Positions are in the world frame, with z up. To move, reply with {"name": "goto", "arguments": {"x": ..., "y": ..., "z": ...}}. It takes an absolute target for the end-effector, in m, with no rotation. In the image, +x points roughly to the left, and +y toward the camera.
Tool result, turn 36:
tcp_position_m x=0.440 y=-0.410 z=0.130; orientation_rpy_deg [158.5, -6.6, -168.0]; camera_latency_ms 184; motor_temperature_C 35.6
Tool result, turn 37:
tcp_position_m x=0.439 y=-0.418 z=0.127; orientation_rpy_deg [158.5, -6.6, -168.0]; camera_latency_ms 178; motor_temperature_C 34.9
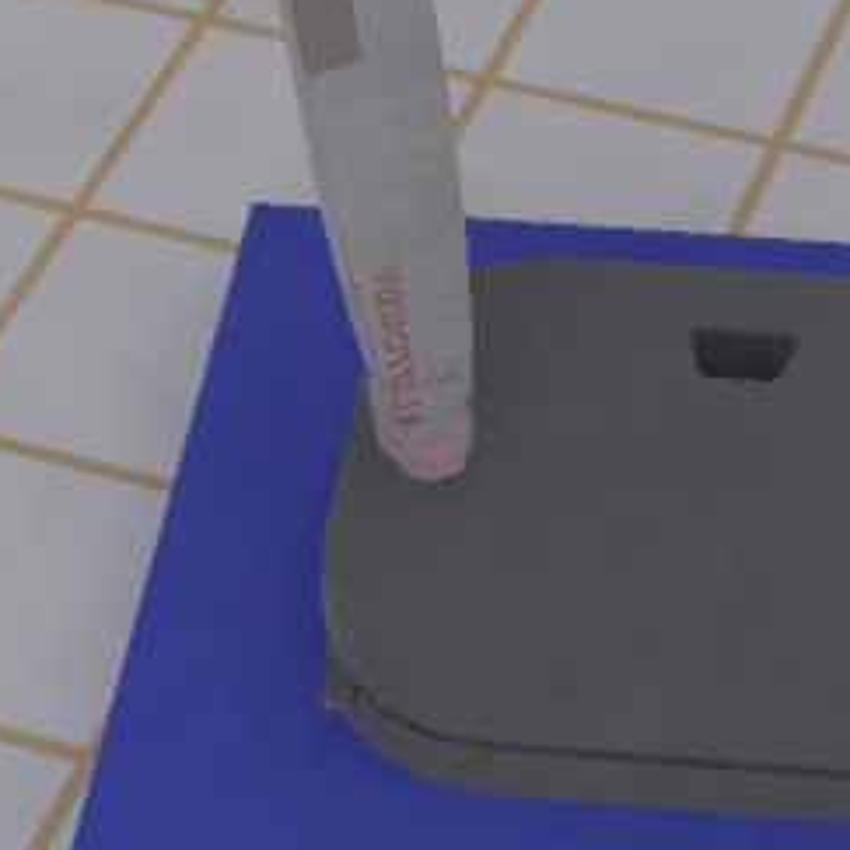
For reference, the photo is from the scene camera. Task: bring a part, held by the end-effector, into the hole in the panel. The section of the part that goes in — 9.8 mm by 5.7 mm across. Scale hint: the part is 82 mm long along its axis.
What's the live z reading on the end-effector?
0.127 m

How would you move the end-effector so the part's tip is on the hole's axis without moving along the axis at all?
{"name": "goto", "arguments": {"x": 0.411, "y": -0.438, "z": 0.127}}

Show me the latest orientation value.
[158.5, -6.6, -168.0]
